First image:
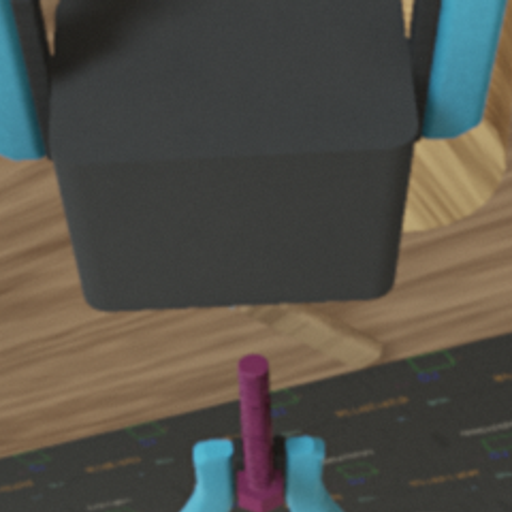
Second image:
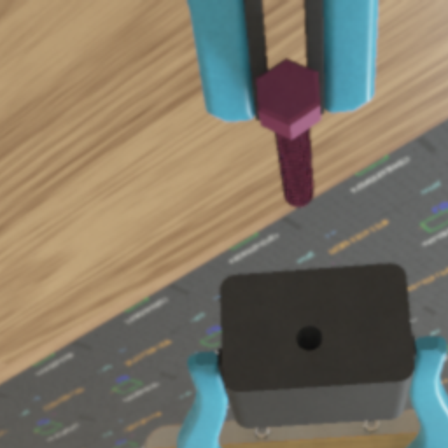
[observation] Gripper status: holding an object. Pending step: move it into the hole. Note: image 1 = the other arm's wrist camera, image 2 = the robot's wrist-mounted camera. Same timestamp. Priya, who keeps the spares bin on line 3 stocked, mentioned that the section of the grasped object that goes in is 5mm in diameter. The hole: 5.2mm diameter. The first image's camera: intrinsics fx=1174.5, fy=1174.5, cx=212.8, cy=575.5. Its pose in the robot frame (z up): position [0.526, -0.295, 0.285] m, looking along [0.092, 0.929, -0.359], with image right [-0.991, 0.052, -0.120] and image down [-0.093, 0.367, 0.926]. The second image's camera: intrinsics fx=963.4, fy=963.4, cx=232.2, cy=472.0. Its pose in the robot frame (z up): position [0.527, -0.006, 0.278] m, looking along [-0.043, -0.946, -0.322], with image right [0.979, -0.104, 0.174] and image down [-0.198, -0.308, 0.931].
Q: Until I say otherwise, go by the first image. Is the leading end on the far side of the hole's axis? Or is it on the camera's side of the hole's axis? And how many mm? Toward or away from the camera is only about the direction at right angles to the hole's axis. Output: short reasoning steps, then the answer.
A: The first image: leading end at [253, 364], hole at [246, 238]
The second image: leading end at [298, 193], hole at [309, 338]
Let g be the gap along the axis, d the offset away from the first image's camera, and s the offset to the right in the first image
s ≈ 0.4 mm
In the first image it looks 18.7 mm out along the axis: 0.65 g - 0.76 d = 18.7
In the second image it looks 23.0 mm out along the axis: 0.38 g + 0.92 d - 0.03 s = 23.0
Solving: g = 39.1 mm, d = 8.9 mm
Answer: 8.9 mm to the far side
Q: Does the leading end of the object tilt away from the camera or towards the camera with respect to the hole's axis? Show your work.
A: Leading end at [253, 364]
30 mm back along its center line: [260, 484]
If it were straight, that would be at [255, 462]
The difference has a component of 22.7 px towards the camera
At about 4.93 px/mm, that's 22.7 / 4.93 = 4.6 mm
Its tail end leans asin(4.6 / 30) = 9° that way, so its leading end points away from the camera
Answer: Away
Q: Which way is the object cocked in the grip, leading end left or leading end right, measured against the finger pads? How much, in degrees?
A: 1° left
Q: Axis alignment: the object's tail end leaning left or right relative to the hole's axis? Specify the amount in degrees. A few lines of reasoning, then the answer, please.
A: Leading end at [253, 364]
30 mm back along its center line: [260, 484]
If it were straight, that would be at [255, 462]
The difference has a component of 4.2 px right
At about 5.67 px/mm, that's 4.2 / 5.67 = 0.7 mm
Its tail end leans asin(0.7 / 30) = 1° that way, so its leading end points left
Answer: 1° right
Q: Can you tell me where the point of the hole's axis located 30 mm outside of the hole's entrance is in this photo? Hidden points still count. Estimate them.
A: [250, 379]
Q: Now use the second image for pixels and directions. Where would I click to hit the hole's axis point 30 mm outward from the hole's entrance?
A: [306, 268]
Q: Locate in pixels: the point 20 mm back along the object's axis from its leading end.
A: [293, 137]
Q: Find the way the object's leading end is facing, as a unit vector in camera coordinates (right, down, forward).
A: [0.11, 0.10, 0.99]
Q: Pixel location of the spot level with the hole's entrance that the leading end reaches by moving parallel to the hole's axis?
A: [304, 297]
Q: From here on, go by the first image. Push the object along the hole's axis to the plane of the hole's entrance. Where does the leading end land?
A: [248, 182]
